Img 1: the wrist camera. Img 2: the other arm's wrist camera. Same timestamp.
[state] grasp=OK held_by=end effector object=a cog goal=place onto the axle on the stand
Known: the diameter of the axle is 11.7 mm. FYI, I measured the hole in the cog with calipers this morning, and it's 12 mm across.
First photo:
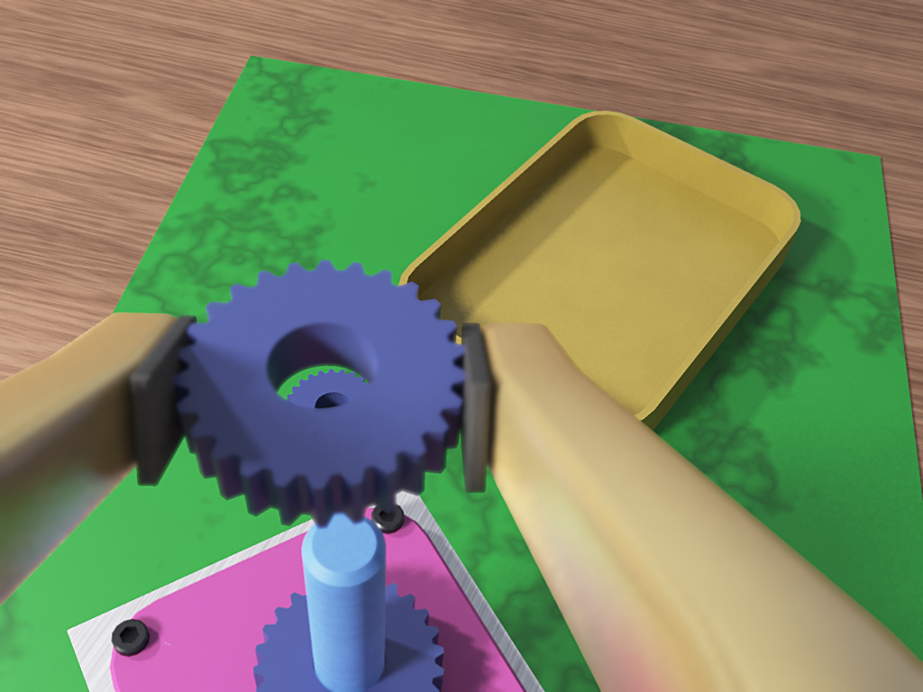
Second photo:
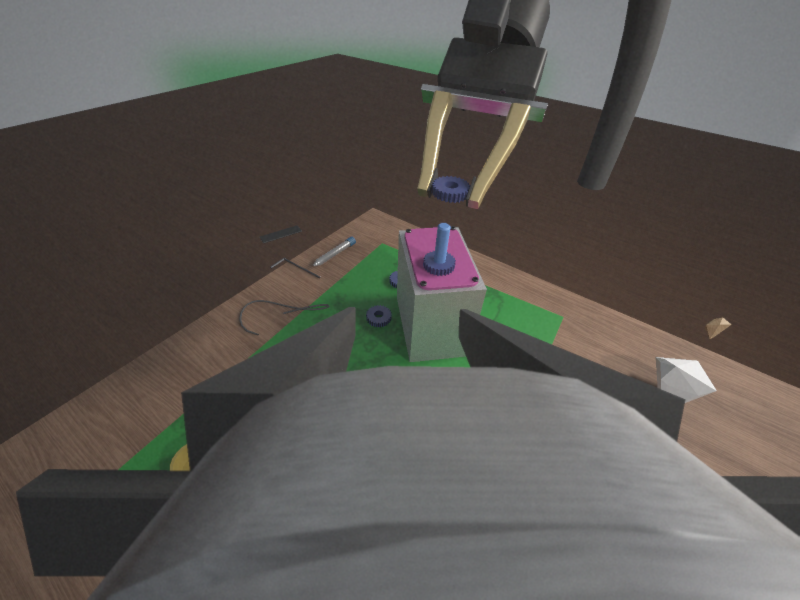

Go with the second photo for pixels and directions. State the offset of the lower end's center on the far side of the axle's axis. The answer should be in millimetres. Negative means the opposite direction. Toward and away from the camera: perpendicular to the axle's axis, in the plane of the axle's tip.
0.0
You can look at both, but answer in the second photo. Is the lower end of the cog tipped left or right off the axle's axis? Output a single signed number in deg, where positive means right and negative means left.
-1
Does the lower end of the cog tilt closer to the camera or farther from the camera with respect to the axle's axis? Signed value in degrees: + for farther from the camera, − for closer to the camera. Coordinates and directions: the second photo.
0
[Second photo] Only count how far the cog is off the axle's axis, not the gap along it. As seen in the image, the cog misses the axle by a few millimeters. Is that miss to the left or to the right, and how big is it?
To the right, 1.4 mm
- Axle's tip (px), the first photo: (344, 543)
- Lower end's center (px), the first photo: (325, 406)
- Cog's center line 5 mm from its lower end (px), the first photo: (323, 379)
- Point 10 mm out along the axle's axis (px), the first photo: (342, 505)
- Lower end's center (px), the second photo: (450, 193)
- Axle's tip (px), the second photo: (444, 225)
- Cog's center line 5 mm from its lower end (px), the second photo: (450, 187)
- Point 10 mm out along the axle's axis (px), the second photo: (445, 216)
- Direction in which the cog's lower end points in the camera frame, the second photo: [-0.04, 0.71, 0.70]
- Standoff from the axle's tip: 32.0 mm
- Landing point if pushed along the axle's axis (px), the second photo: (445, 225)
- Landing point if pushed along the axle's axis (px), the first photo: (334, 544)
